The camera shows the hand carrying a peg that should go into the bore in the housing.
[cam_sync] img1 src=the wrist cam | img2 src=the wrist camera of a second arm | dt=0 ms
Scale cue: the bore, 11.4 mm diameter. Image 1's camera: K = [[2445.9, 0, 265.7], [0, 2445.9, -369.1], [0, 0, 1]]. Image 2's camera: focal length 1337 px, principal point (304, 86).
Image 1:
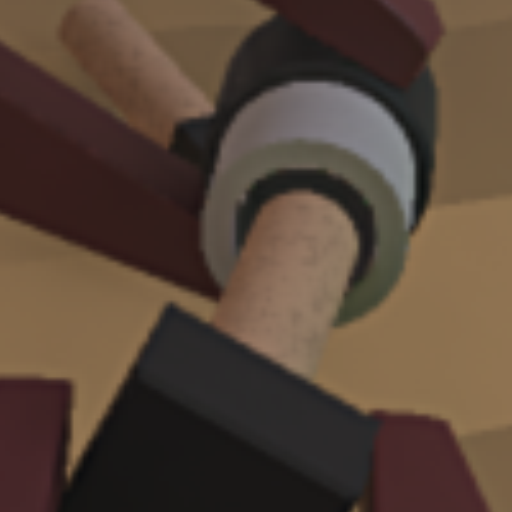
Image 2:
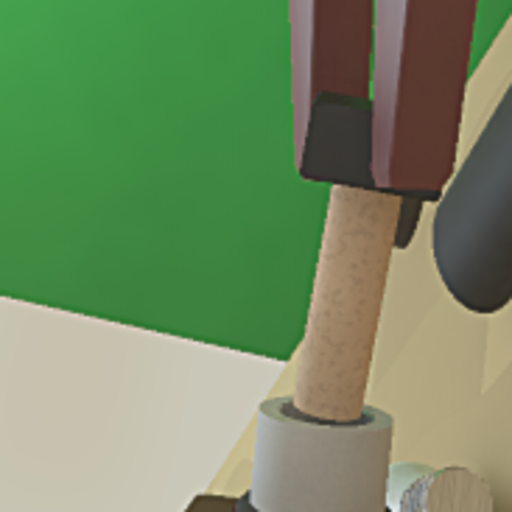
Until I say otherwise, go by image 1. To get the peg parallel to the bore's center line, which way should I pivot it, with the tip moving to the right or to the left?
left

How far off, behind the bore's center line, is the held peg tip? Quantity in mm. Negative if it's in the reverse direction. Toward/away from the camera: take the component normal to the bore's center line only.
0

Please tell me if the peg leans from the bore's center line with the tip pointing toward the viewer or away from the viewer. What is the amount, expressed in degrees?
3.2 degrees toward
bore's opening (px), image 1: (304, 235)
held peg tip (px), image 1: (304, 240)
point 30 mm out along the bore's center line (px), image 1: (265, 440)
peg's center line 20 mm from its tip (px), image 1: (251, 377)
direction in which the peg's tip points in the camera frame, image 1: [0.21, -0.26, 0.94]
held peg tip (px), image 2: (327, 407)
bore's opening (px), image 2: (326, 413)
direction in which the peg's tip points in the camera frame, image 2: [-0.18, 0.98, 0.08]
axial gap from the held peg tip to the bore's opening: 1 mm
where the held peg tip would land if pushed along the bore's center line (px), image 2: (326, 412)
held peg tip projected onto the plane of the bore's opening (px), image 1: (305, 237)

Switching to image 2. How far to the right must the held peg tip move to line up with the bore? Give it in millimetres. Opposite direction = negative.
0
